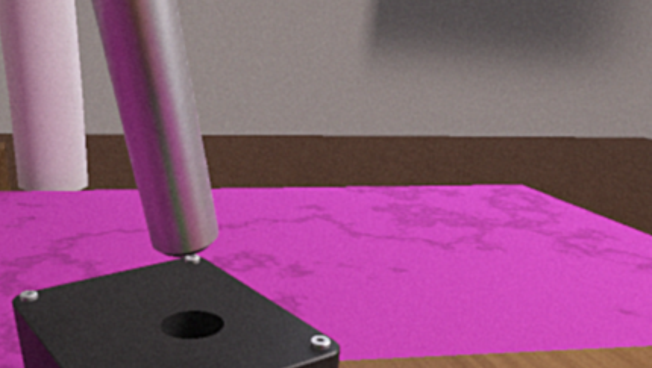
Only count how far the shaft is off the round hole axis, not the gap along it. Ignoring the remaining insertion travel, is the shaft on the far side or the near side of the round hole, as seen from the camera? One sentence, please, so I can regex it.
It is on the near side.
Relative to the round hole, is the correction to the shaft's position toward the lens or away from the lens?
Away from the lens
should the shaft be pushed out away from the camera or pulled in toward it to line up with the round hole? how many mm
pushed out away from the camera, 2.0 mm
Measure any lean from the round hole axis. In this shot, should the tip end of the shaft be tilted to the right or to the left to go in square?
It should be tilted to the left.
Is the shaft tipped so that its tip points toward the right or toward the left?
Its tip points toward the right.
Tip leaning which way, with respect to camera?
Away from the camera.
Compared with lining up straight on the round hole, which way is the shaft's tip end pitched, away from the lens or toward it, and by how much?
Away from the lens, 5.0°
